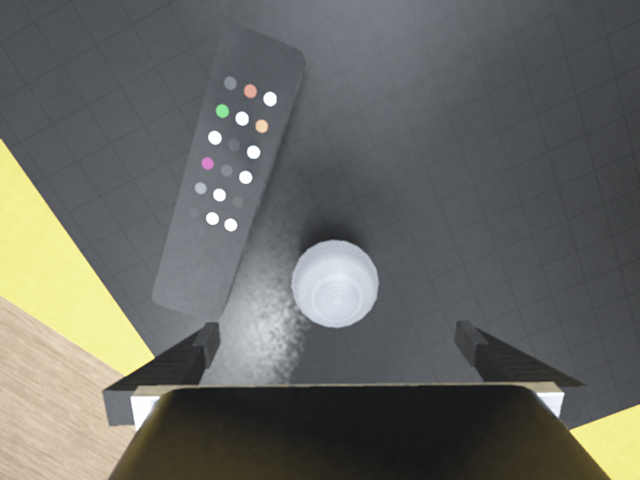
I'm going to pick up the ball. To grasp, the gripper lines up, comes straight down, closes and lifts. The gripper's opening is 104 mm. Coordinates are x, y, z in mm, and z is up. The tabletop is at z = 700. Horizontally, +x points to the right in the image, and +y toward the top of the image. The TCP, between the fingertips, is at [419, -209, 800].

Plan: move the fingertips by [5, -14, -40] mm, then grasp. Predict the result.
The fingers miss it, and close on air.
